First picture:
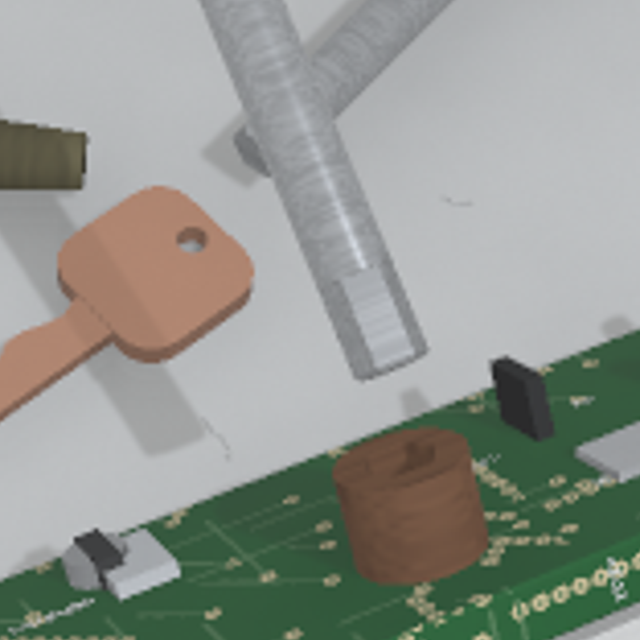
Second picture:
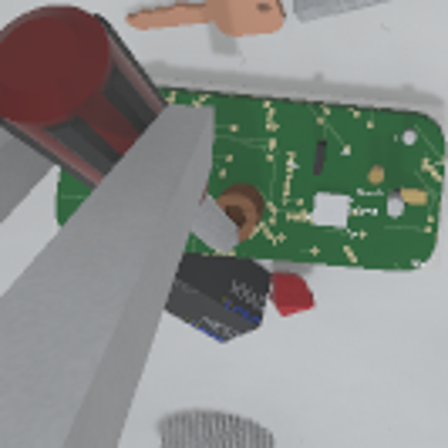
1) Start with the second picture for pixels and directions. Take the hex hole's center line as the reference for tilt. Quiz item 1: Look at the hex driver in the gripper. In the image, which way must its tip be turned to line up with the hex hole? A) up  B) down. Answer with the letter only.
A

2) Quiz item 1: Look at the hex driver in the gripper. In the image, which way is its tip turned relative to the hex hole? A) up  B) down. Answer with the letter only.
B

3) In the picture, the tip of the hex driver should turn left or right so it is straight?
right

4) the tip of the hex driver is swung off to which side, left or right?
left

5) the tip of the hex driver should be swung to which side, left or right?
right

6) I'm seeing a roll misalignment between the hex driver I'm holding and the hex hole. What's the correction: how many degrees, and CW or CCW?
11° CCW

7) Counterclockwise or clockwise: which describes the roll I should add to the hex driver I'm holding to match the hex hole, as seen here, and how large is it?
Counterclockwise, 11°.

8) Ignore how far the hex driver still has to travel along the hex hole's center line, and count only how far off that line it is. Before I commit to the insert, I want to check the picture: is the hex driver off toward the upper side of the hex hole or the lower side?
It's off toward the lower side in the picture.

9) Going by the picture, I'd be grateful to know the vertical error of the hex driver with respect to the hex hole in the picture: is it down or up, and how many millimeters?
Down, 2 mm

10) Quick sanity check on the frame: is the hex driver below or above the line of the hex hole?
Below
